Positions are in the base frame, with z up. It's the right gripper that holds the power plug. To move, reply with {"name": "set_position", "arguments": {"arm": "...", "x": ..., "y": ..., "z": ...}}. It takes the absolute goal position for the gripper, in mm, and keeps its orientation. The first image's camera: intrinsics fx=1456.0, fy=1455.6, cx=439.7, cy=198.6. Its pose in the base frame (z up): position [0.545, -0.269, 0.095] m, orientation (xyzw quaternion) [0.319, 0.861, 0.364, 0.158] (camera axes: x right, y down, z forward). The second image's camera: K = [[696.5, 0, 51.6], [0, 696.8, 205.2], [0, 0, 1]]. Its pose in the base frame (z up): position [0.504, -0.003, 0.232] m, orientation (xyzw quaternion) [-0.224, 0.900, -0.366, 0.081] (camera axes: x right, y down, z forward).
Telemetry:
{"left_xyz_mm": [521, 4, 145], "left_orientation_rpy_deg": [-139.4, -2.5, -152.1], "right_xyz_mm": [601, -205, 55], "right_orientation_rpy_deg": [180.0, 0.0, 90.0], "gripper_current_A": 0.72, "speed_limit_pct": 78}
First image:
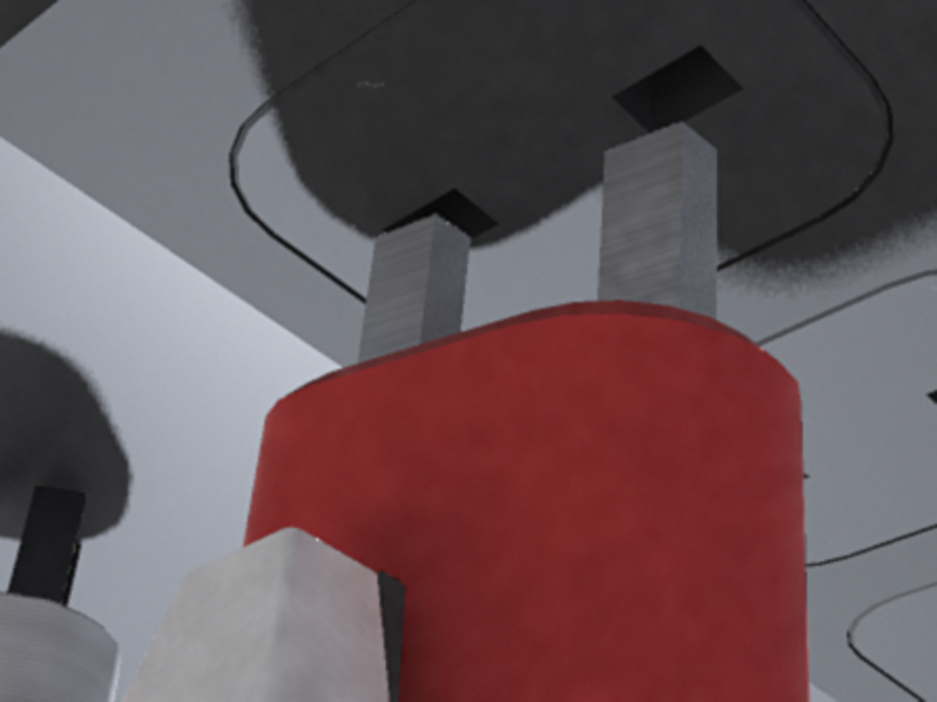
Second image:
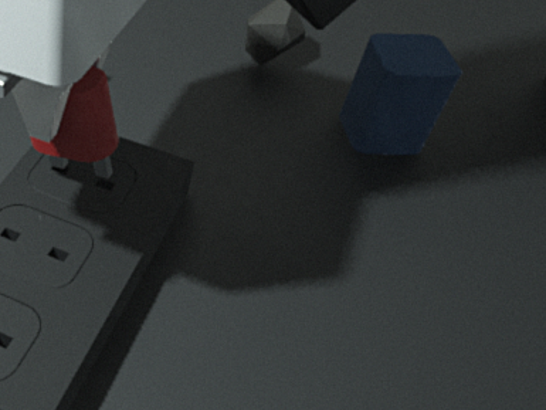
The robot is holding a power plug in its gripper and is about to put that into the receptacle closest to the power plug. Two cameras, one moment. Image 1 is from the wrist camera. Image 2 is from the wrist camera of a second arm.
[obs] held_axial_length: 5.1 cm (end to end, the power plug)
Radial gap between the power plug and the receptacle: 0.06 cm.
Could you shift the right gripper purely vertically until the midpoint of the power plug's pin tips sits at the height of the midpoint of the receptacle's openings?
{"name": "set_position", "arguments": {"arm": "right", "x": 601, "y": -205, "z": 52}}
